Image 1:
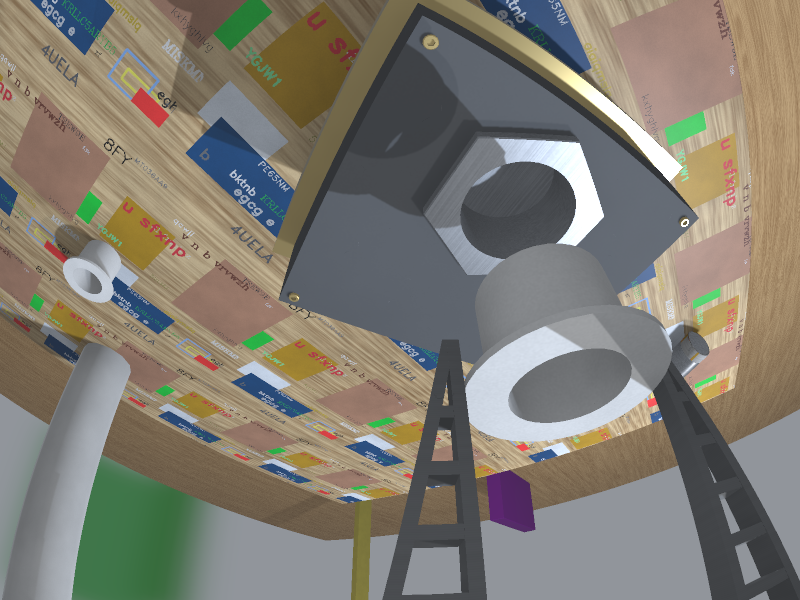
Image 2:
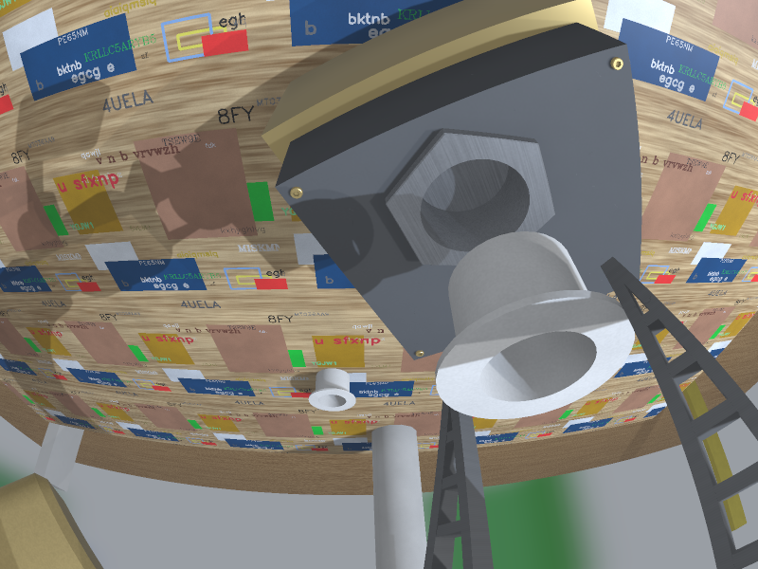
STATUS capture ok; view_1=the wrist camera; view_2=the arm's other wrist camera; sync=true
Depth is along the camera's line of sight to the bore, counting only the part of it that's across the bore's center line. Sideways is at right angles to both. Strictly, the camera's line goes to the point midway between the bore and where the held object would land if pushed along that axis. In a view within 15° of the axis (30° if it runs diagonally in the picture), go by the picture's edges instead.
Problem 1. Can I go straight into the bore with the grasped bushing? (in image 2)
Not yet. Swing the grasped bushing's rear end 3° to the far side, pivoting on its leading end. Move the grasped bushing 2.2 mm left and 3.8 mm to the near side. Then guide it straight in.
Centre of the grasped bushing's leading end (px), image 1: [541, 298]
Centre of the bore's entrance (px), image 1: [519, 214]
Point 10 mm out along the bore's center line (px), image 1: [526, 232]
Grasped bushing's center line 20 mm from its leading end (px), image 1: [560, 354]
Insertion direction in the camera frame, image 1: [0.01, -0.73, 0.69]
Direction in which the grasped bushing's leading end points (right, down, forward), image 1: [-0.01, -0.69, 0.72]
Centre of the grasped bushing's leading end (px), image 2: [511, 283]
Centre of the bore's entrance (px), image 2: [476, 209]
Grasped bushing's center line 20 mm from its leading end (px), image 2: [529, 337]
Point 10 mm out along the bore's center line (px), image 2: [483, 226]
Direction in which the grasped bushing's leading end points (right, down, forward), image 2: [-0.01, -0.69, 0.72]
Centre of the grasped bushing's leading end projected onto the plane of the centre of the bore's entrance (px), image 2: [485, 214]
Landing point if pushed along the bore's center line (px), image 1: [517, 225]
